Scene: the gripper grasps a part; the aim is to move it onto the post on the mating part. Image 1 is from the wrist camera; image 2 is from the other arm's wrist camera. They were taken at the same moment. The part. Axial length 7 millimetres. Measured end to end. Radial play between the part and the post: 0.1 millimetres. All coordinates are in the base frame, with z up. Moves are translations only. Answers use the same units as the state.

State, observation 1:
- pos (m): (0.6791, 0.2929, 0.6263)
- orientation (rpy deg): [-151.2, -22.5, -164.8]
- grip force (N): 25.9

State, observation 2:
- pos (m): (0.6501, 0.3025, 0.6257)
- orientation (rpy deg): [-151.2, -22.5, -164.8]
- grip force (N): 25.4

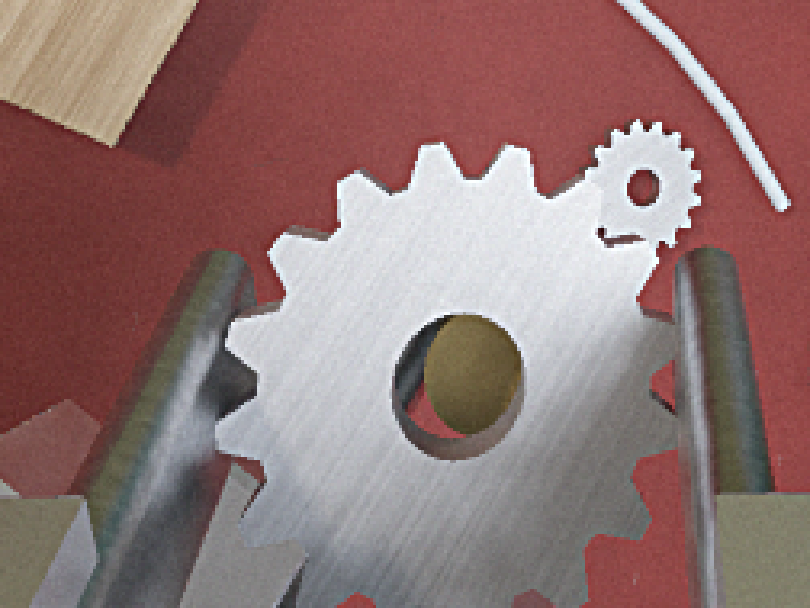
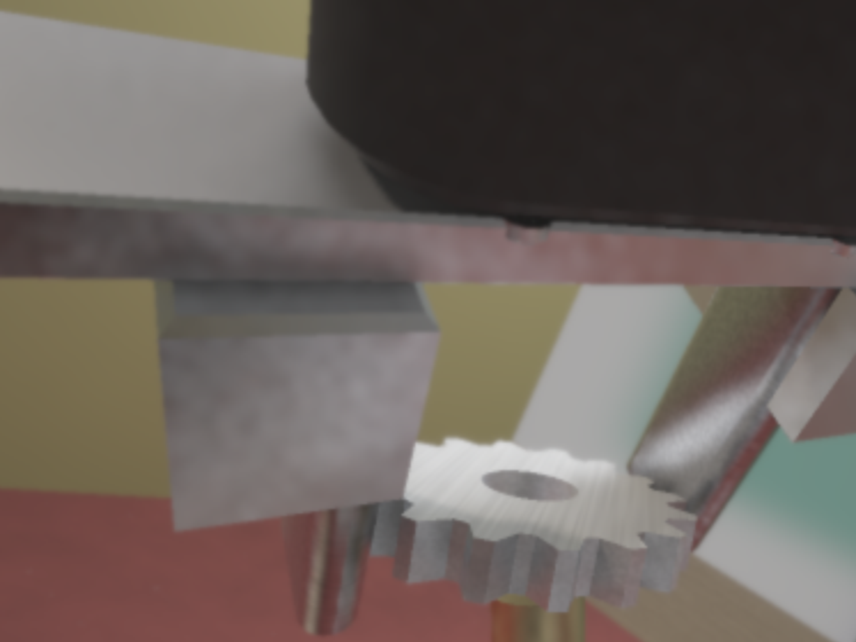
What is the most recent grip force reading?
25.4 N

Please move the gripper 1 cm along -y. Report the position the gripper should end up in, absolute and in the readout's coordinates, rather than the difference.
(0.6501, 0.2925, 0.6257)
